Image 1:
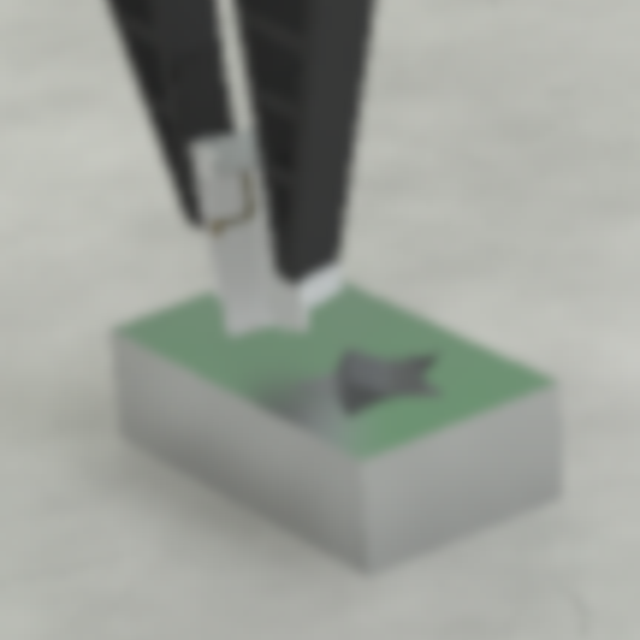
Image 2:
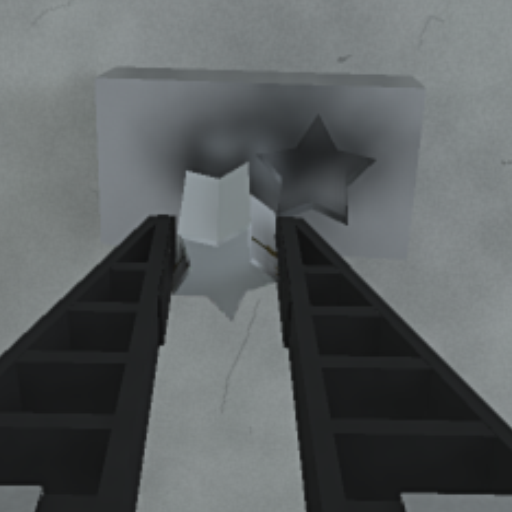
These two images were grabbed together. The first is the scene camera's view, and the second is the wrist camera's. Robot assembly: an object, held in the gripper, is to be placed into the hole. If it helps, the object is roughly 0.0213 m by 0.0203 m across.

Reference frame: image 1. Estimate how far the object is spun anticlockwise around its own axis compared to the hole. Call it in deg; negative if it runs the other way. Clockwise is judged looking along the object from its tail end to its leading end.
-26
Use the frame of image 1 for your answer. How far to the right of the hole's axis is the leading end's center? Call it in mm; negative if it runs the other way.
-15
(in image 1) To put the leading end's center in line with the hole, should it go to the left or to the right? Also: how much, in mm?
15 mm right
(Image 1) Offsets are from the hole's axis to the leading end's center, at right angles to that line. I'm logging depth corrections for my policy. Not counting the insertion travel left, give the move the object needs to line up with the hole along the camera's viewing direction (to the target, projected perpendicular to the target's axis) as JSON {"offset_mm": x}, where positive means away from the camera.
{"offset_mm": -13}
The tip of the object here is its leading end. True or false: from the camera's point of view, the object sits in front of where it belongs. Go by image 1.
False
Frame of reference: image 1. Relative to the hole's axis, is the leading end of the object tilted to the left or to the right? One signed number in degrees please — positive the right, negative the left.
3
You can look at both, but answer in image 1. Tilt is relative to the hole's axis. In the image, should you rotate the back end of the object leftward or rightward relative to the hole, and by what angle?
Rightward, 3°
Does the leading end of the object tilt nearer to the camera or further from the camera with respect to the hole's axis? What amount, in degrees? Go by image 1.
8° further
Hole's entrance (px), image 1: [373, 380]
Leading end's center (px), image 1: [275, 306]
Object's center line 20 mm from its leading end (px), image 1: [260, 202]
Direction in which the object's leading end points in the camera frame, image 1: [0.24, 0.74, 0.63]
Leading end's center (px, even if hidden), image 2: [223, 203]
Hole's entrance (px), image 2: [314, 176]
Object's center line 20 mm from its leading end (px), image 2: [222, 246]
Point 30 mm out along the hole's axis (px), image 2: [318, 217]
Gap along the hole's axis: 9 mm
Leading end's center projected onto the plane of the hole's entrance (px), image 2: [227, 192]
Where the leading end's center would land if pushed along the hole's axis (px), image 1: [279, 354]
